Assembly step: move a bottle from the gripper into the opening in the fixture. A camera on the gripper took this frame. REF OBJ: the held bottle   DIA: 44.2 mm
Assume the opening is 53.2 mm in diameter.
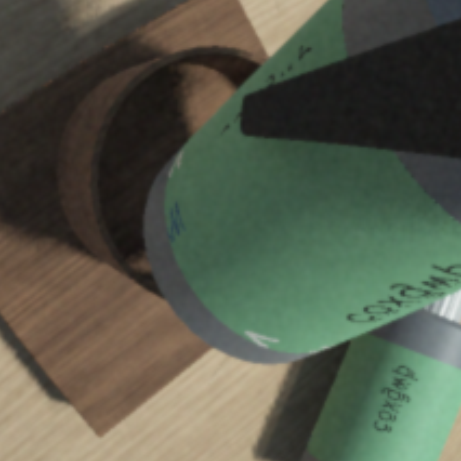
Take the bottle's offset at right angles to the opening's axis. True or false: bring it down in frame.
False

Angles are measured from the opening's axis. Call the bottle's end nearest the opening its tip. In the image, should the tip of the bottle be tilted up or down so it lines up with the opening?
up

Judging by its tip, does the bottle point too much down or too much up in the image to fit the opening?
down

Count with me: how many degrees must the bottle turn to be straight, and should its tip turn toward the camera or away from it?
2 degrees, away from the camera.

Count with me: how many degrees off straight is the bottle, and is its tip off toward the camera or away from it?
2 degrees, toward the camera.
